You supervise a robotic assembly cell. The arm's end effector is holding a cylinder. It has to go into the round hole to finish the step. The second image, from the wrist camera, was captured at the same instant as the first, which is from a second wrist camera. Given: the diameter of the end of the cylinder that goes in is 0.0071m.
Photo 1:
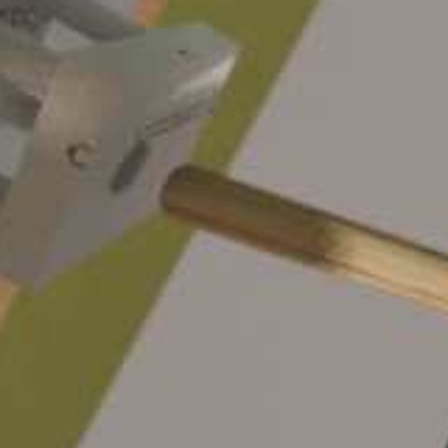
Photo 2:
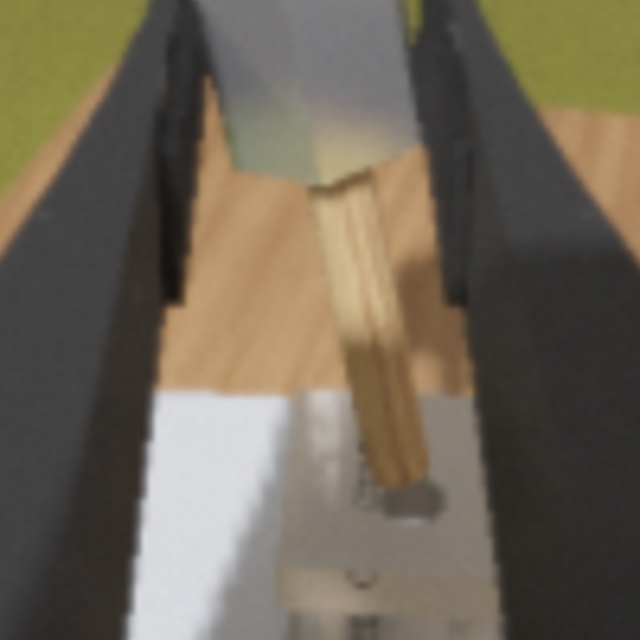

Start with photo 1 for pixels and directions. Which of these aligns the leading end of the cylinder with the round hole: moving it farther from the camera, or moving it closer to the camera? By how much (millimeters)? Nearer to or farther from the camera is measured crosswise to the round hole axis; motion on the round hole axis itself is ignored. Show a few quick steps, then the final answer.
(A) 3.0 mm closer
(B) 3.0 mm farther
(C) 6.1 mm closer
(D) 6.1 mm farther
Photo 1: tip at [171, 188], round hole at [131, 168]
Photo 2: tip at [400, 472], round hole at [412, 499]
Let g be the gap along the axis, d the offset away from photo 1's camera, and s the offset downward in photo 1
s ≈ -0.1 mm
In photo 1 it looks 4.7 mm out along the axis: 0.96 g + 0.27 d = 4.7
In photo 2 it looks -1.5 mm across the axis (right is positive): 0.47 d + 0.88 s = -1.5
Solving: g = 5.7 mm, d = -3.0 mm
So: B

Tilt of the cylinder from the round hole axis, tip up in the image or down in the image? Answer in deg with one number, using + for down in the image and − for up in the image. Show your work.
Tip at [171, 188]
30 mm back along its center line: [411, 271]
If it were straight, that would be at [396, 304]
The difference has a component of 35.9 px up in the image
At about 7.78 px/mm, that's 35.9 / 7.78 = 4.6 mm
Its back end leans asin(4.6 / 30) = 9° that way, so its tip points down in the image
So: 9
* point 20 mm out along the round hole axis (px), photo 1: [284, 247]
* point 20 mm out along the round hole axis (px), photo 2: [417, 352]
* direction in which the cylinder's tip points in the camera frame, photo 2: [0.19, 0.90, 0.41]
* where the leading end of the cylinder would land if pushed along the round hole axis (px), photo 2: [398, 513]
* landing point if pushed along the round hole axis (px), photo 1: [124, 164]
